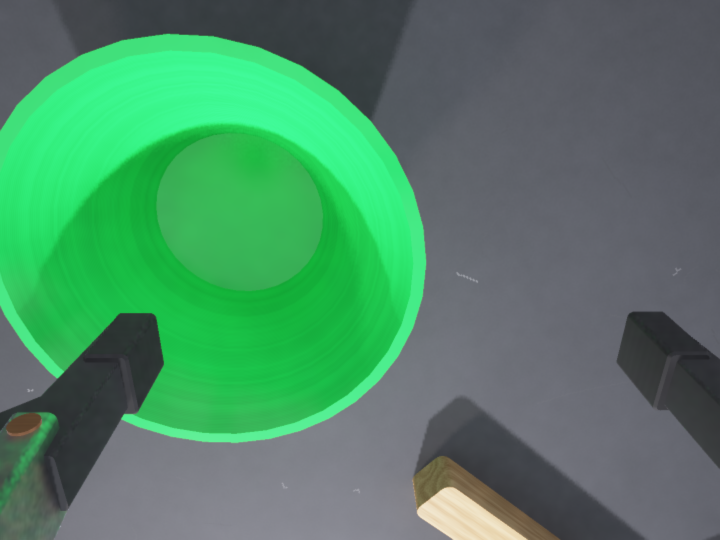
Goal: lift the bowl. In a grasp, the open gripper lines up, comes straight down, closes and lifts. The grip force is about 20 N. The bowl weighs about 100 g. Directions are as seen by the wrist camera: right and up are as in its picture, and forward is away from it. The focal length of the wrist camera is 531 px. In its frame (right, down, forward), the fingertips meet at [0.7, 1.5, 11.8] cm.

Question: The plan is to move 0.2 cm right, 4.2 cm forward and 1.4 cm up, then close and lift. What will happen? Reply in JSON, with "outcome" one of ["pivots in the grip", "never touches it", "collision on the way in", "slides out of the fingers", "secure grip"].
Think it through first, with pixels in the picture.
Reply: Open fingertips: [218, 276] and [558, 275]
Their height above the table: 4.2 cm
Way in: clear.
The fingers overlap it by 1.0 cm from their tips.
Width at the pads: 1.0 cm
Once gripped, the pads press on it about 15° from head-on.
Weight: about 100 g
Center of mass: [229, 236], 5.6 cm horizontally from the middle of where it's gripped
That's more twist than the pads can resist.
Answer: {"outcome": "pivots in the grip"}

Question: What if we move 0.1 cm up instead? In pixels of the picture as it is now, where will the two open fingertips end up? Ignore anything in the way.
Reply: [161, 335] and [620, 334]

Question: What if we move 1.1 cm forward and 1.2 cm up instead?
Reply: [178, 285] and [600, 284]

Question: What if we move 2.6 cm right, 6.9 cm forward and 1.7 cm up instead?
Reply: [310, 266] and [600, 266]

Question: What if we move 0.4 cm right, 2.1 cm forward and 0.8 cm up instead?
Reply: [207, 297] and [598, 296]
